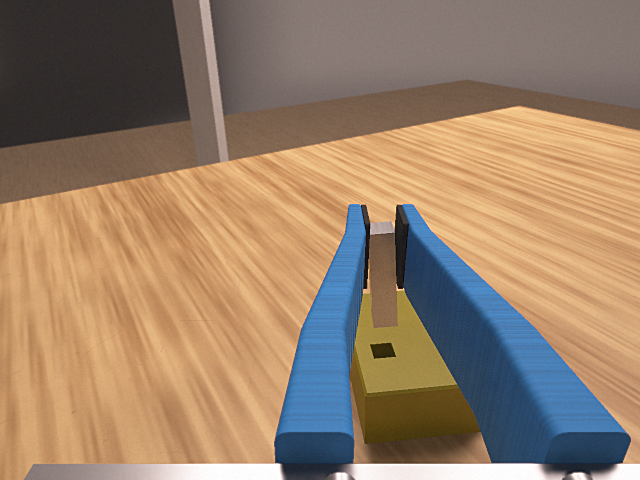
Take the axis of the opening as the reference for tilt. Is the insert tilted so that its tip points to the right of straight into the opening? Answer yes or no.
yes

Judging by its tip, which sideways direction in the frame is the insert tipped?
Right

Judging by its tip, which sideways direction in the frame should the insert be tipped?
Left

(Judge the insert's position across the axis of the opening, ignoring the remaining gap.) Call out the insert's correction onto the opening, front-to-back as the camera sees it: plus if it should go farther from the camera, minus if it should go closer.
+12.7 mm

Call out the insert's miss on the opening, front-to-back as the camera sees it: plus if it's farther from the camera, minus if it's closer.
-12.7 mm
